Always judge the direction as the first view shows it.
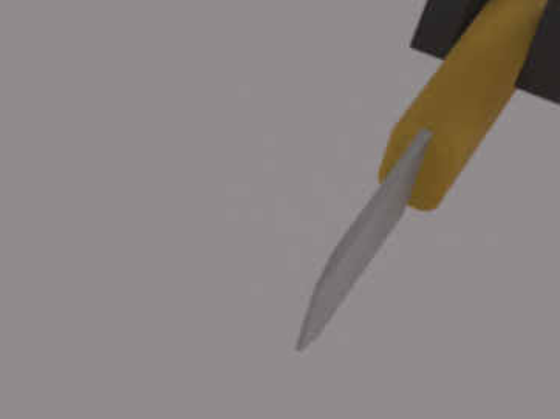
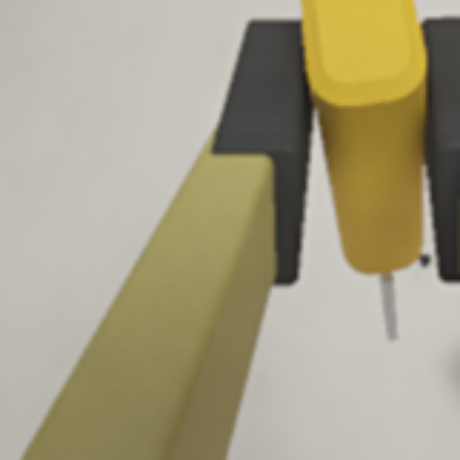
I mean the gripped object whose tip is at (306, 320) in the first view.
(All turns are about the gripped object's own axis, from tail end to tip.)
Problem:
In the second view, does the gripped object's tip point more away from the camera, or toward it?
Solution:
Away
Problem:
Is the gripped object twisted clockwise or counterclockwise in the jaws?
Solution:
Clockwise
